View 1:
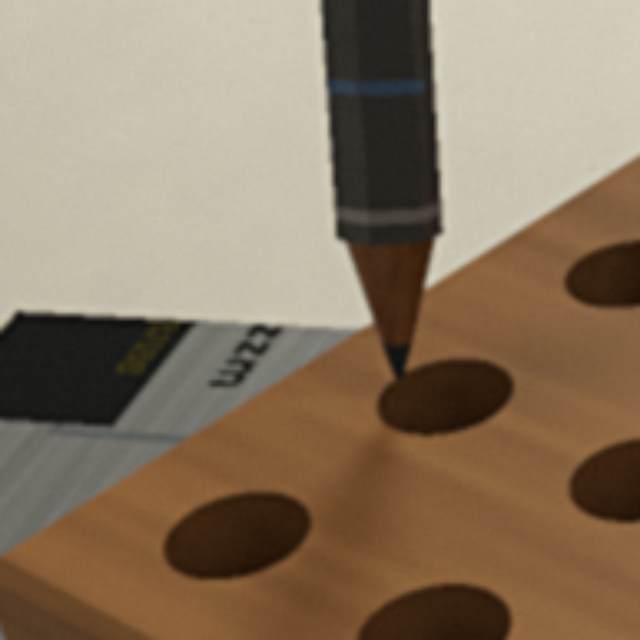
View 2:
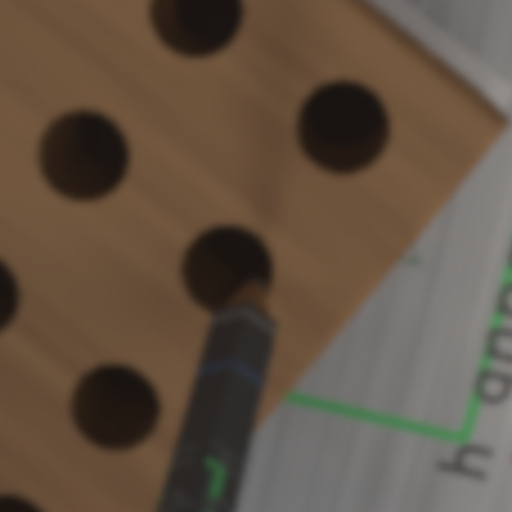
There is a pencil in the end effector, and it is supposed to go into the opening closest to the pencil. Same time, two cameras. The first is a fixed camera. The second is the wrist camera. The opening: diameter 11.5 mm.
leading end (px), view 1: (399,376)
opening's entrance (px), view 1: (445,396)
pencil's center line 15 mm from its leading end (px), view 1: (387,196)
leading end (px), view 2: (256,279)
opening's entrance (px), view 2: (227,270)
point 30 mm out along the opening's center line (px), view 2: (205,321)
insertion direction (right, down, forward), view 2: [0.20, -0.16, 0.97]
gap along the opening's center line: 1.8 mm
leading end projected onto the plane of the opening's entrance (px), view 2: (257,276)
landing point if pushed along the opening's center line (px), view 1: (403,394)

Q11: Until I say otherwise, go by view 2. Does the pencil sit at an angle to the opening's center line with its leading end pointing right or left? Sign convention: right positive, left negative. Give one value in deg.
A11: 4

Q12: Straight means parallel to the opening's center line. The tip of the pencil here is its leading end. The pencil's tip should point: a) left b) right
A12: a

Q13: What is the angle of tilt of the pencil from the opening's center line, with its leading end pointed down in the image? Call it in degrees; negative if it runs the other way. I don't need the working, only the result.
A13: -21

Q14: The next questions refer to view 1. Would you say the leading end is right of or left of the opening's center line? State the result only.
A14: left

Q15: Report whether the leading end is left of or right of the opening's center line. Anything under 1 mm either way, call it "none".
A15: left
